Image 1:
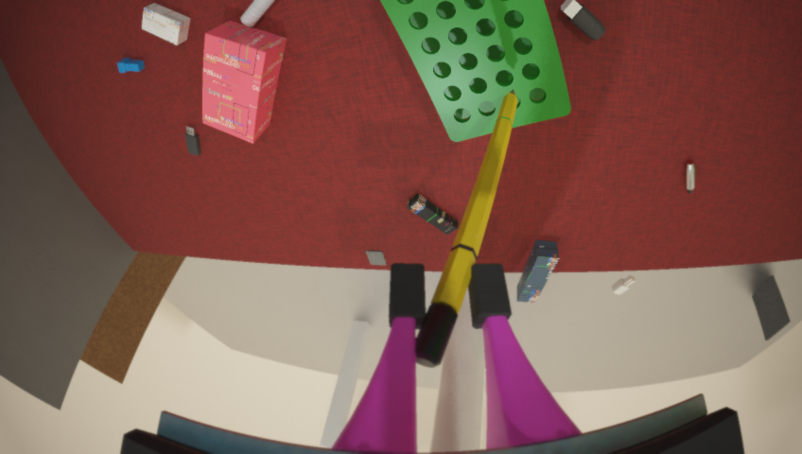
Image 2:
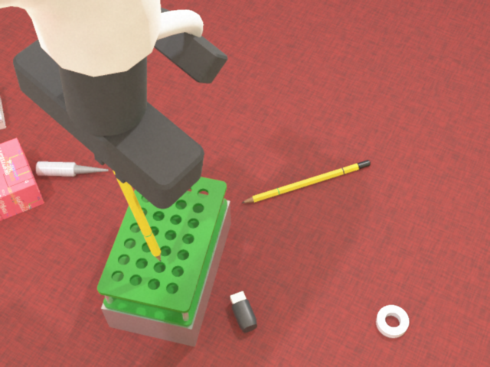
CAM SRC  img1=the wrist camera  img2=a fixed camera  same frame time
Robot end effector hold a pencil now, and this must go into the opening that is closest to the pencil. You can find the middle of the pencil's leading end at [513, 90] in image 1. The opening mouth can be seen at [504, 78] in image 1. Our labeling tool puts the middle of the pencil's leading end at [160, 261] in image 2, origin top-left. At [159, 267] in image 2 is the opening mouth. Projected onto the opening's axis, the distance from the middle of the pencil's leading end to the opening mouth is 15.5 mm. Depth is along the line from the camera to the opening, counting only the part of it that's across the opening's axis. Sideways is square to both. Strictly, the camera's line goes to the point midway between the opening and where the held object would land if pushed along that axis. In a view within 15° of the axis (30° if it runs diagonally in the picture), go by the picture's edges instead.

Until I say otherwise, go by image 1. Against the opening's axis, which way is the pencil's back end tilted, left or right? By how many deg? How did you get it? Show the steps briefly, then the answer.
Leading end at [513, 90]
50 mm back along its center line: [500, 136]
If it were straight, that would be at [525, 140]
The difference has a component of 23.3 px left
At about 2.45 px/mm, that's 23.3 / 2.45 = 9.5 mm
Its back end leans asin(9.5 / 50) = 11° that way, so its leading end points right
So: 11° left
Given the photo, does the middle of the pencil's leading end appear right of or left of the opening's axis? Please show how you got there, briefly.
Leading end at [513, 90], opening at [504, 78]
Gap along the axis ≈ 15.5 mm
Pushed straight in, it lands at [510, 79]
Its miss has a component of 5.3 px right
Scale that way ≈ 1.73 px/mm
Offset = 5.3 / 1.73 = 3.1 mm
So: right
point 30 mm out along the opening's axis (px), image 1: [509, 100]
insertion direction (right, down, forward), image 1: [0.18, -0.74, 0.65]
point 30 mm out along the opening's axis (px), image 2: [155, 250]
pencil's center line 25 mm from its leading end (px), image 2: [152, 243]
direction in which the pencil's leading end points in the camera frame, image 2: [0.17, 0.64, 0.75]
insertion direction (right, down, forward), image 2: [0.00, 0.55, 0.84]
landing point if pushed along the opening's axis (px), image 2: [162, 269]
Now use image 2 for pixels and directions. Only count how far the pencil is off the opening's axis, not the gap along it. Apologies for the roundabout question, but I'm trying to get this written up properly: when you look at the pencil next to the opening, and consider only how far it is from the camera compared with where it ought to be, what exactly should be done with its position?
Move it farther from the camera
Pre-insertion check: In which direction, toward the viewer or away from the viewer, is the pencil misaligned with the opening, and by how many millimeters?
Toward the viewer, 2.8 mm
